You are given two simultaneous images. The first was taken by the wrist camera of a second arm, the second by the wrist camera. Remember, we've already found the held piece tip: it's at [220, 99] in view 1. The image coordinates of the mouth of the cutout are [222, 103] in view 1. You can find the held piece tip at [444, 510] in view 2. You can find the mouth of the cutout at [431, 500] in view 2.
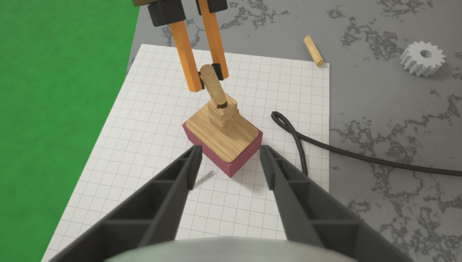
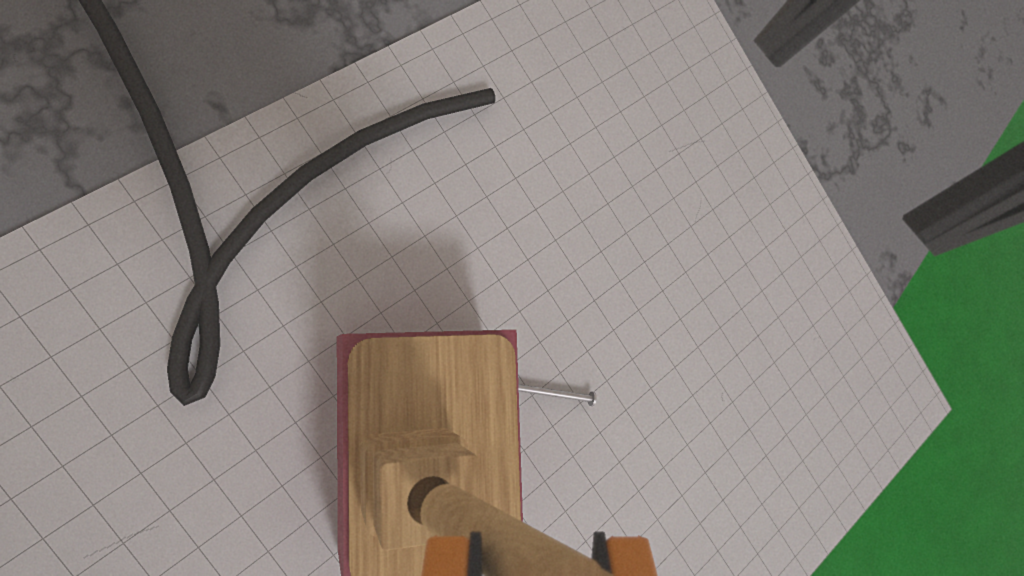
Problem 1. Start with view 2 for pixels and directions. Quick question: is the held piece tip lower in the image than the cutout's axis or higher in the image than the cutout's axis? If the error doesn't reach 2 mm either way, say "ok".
ok
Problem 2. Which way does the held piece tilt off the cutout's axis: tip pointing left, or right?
Left
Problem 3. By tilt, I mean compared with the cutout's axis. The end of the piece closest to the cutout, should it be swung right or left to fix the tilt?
It should be swung right.
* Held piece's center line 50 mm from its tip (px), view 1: [207, 72]
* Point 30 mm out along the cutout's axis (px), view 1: [220, 86]
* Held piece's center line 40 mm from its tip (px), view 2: [531, 566]
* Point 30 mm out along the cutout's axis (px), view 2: [459, 536]
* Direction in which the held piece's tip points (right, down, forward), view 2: [-0.50, 0.07, 0.86]
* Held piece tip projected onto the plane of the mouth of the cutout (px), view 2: [436, 500]
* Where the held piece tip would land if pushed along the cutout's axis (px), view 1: [221, 104]
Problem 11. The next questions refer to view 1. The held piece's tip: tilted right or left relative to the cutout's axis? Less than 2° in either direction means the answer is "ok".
Right
